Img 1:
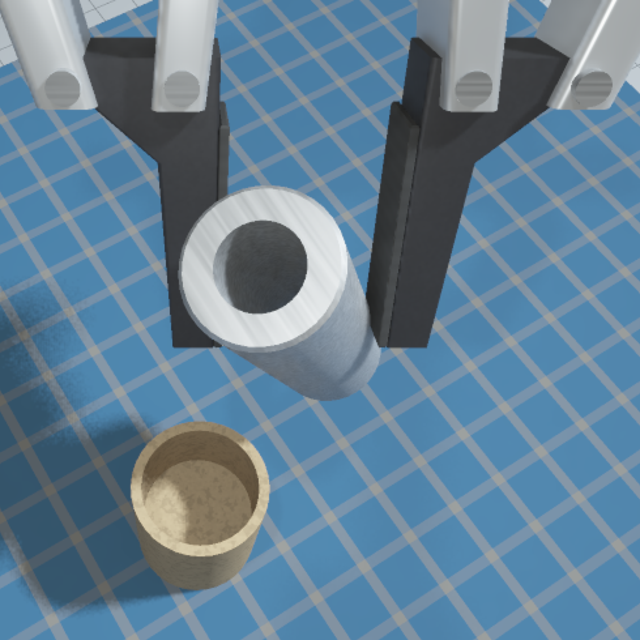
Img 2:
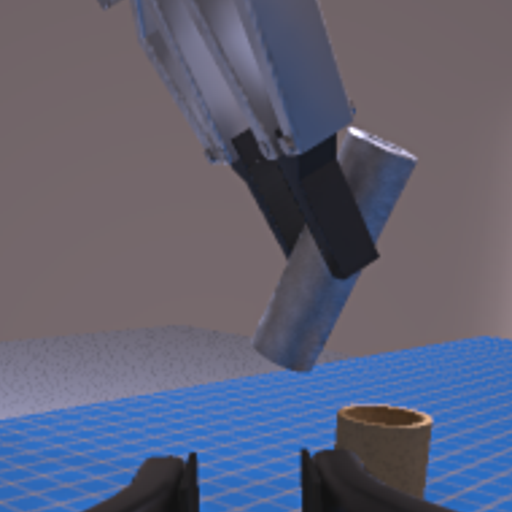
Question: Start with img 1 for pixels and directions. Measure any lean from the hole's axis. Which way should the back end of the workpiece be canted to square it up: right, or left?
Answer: It should be canted right.

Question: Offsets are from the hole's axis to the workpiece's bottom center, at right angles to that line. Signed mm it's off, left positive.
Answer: -17.2 mm

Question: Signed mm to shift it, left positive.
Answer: 17.2 mm

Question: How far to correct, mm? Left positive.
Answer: 17.2 mm

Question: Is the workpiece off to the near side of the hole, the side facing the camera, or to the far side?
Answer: far

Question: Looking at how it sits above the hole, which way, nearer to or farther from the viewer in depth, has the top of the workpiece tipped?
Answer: Toward the viewer

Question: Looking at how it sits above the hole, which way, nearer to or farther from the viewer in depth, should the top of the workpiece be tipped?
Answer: Away from the viewer
